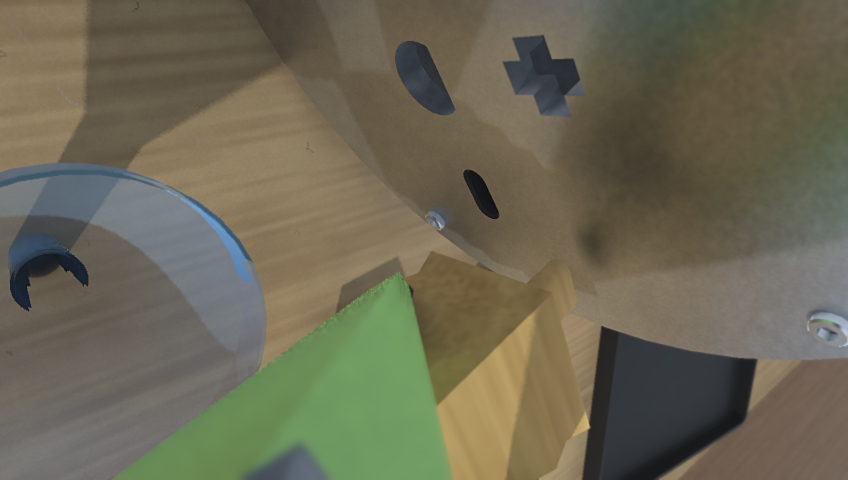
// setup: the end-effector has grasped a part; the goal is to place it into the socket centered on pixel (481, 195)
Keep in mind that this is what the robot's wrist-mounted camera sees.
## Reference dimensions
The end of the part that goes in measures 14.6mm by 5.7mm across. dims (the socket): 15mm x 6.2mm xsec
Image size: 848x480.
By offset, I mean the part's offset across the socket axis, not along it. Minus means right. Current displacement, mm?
-29.8 mm
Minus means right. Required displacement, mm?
29.8 mm
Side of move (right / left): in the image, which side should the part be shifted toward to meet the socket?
Left
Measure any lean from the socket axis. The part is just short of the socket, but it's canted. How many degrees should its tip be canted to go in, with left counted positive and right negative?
+5°
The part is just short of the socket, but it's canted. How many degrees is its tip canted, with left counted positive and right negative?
-5°
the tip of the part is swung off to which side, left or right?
right
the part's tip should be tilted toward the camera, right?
yes
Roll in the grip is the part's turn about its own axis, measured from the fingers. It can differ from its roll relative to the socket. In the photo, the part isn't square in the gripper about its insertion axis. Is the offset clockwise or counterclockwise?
Clockwise
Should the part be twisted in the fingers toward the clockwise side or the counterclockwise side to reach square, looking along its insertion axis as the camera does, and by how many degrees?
the counterclockwise side, 24 degrees
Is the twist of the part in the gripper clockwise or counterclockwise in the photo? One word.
clockwise
